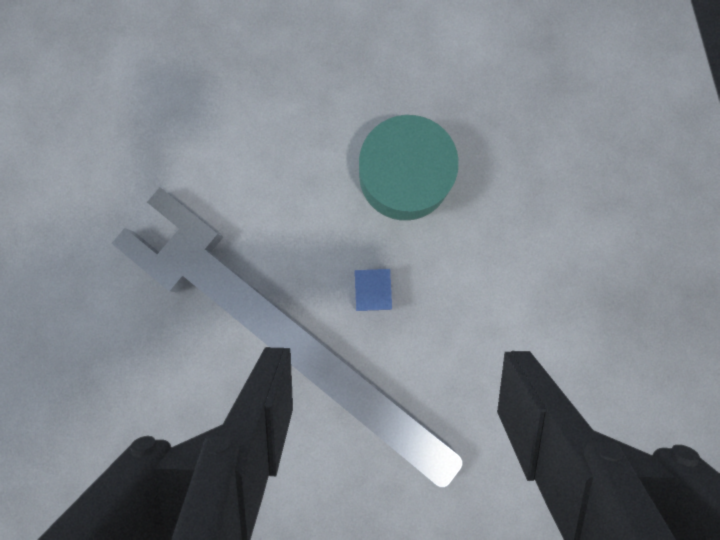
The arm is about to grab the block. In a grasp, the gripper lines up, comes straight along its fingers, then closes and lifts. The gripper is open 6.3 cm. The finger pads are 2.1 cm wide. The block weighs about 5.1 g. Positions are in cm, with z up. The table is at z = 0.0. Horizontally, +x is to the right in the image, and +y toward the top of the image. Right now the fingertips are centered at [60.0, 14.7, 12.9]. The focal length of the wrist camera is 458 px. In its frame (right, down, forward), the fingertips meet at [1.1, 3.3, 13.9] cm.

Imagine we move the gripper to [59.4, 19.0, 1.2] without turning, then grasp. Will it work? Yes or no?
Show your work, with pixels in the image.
Open fingertips: [315, 275] and [426, 277]
Their height above the table: 1.2 cm
Way in: clear.
The fingers overlap it by 0.5 cm from their tips.
Width at the pads: 2.0 cm
Once gripped, the pads press on it head-on.
Weight: about 5.1 g
Center of mass: [373, 290]
The pads can hold that.
Answer: Yes

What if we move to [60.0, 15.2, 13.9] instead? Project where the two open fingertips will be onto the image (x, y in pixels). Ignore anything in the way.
[286, 365] and [510, 368]

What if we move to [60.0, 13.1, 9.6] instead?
[305, 412] and [475, 414]

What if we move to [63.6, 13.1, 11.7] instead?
[409, 425] and [605, 428]

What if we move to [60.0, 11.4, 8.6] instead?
[307, 451] and [470, 454]
